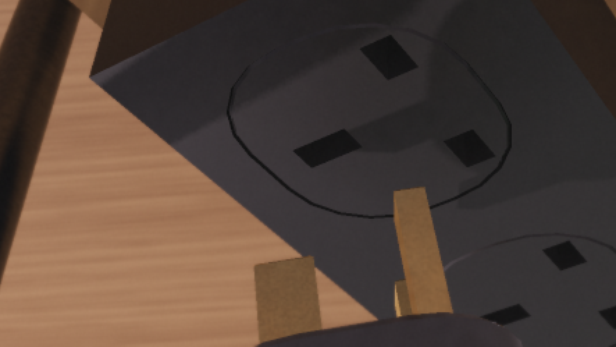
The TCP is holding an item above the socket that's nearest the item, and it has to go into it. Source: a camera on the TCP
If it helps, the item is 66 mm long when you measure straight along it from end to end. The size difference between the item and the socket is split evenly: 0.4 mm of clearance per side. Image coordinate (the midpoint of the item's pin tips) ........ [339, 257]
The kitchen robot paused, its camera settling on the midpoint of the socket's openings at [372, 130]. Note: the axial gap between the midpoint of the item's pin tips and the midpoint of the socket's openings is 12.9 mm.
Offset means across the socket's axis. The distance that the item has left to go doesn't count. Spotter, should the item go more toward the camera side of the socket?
Yes
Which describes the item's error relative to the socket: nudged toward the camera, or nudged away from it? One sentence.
It's nudged away from the camera.
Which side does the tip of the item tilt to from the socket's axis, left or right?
left
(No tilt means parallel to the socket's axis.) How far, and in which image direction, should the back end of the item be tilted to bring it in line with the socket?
9° to the left
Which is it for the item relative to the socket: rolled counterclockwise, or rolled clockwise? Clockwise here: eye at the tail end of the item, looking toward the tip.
clockwise
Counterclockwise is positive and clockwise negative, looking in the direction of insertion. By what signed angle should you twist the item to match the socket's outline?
+31°
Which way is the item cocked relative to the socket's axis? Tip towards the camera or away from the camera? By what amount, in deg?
2 degrees towards
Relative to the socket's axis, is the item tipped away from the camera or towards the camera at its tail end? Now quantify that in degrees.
2 degrees away
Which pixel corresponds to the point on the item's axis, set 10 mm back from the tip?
[349, 325]
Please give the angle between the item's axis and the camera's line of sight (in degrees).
59
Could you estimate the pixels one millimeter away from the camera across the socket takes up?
4.7
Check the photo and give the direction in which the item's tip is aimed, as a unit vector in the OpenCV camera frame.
[-0.18, -0.66, 0.73]
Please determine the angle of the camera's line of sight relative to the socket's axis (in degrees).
50
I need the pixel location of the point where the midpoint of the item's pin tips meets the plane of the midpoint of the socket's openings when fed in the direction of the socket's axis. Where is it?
[341, 179]
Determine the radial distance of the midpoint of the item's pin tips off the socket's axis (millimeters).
12.0
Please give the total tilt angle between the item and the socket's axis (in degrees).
9
